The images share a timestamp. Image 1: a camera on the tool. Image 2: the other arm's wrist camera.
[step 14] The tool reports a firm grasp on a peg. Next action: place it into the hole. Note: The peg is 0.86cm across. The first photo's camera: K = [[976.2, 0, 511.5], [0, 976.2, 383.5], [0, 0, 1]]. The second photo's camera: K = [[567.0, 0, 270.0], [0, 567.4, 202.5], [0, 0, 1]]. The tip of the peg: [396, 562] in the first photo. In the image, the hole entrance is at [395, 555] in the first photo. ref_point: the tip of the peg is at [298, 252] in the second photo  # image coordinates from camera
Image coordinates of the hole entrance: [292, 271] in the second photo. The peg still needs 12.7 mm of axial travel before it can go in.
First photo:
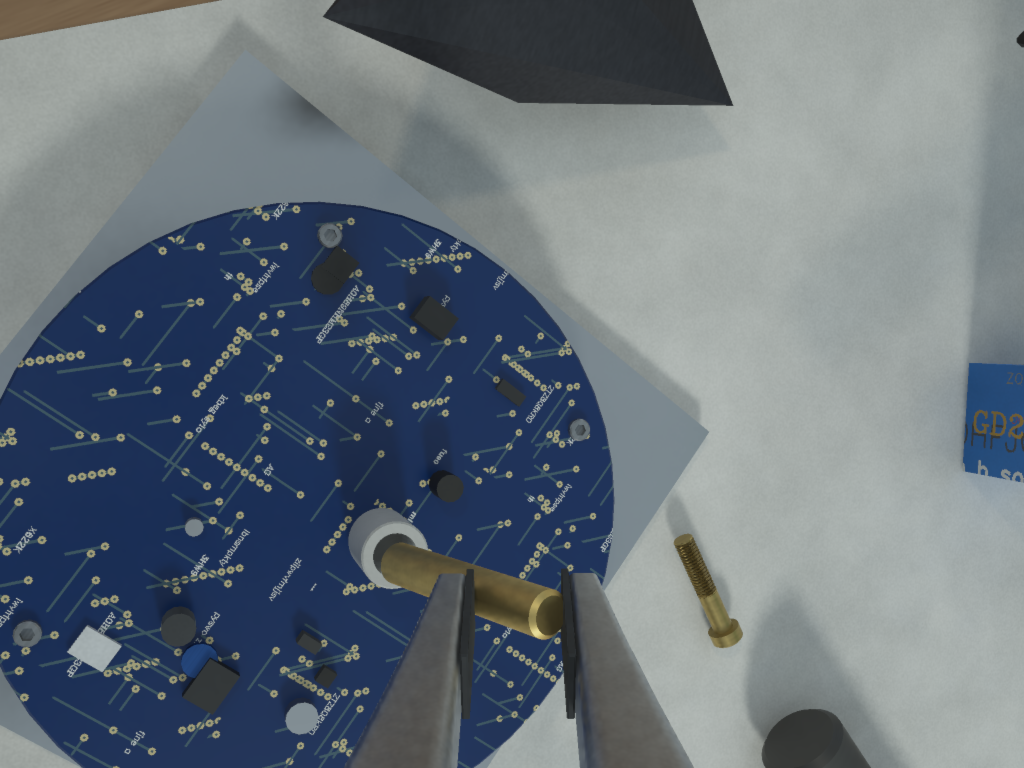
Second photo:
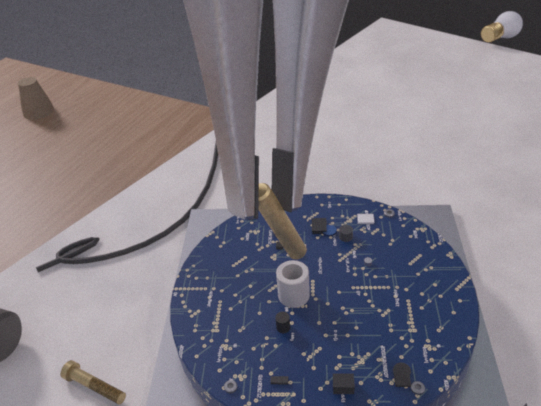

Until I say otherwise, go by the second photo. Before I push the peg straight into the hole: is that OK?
No. Tilt the peg's back end 17° right and 12° away from the camera, pivoting on its tip. Move the peg 3.1 mm left. Then slide it straight in.
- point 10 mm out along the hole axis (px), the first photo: [405, 566]
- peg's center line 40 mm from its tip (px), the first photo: [521, 605]
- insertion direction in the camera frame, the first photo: [-0.33, -0.06, 0.94]
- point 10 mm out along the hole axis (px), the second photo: [291, 256]
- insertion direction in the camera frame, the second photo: [0.07, 0.76, 0.65]
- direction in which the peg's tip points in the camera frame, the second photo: [0.35, 0.56, 0.75]
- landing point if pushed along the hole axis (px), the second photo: [299, 271]
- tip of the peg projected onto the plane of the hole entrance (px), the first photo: [383, 548]
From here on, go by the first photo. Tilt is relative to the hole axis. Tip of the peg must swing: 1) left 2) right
2
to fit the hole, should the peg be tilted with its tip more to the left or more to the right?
right
